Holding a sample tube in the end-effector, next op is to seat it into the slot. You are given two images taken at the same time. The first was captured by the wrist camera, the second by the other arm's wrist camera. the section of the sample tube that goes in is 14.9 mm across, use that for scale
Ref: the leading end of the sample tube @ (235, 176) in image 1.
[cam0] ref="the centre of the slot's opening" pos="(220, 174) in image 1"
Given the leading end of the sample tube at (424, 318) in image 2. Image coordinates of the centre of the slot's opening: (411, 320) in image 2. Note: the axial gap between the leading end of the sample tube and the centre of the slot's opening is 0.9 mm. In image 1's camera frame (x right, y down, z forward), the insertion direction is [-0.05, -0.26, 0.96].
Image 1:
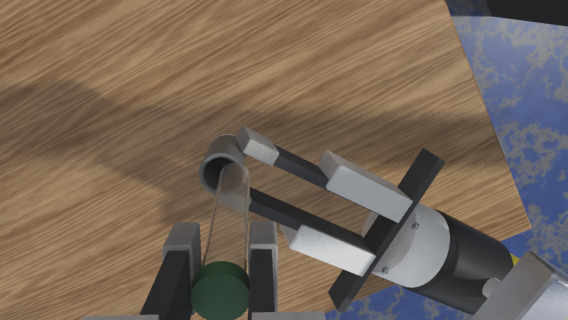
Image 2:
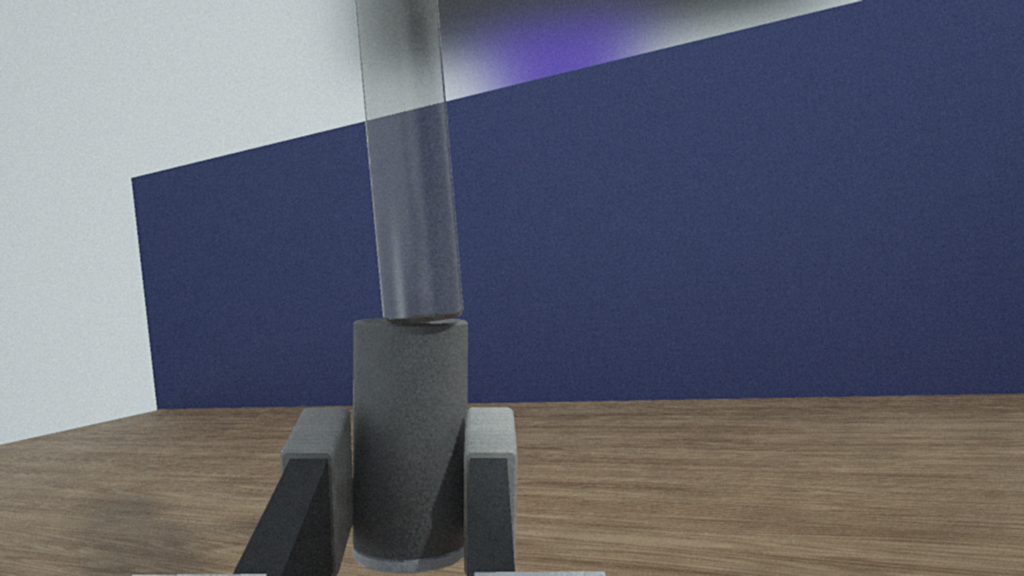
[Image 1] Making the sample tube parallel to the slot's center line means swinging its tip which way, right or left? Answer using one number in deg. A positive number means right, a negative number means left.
2
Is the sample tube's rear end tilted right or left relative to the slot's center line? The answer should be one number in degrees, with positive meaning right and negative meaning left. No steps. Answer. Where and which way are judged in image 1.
2
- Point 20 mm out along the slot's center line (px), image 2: (411, 217)
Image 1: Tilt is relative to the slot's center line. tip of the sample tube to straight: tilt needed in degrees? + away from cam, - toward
+6°
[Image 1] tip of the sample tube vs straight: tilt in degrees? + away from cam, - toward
-6°
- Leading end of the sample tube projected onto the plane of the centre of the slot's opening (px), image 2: (424, 322)
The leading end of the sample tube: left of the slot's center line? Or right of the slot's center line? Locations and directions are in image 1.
Right
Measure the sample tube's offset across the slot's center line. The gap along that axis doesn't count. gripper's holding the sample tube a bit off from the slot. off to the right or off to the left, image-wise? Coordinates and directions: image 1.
to the right
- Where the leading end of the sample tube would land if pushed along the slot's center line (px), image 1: (235, 175)
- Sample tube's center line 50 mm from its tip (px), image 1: (229, 226)
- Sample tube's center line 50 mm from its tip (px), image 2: (400, 45)
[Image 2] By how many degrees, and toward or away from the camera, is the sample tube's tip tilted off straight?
3 degrees, away from the camera.
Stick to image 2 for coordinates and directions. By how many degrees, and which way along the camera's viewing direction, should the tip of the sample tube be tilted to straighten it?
3° toward the camera
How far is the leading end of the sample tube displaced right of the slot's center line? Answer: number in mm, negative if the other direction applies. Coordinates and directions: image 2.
2.4
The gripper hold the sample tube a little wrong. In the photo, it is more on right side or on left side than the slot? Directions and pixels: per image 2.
Right side
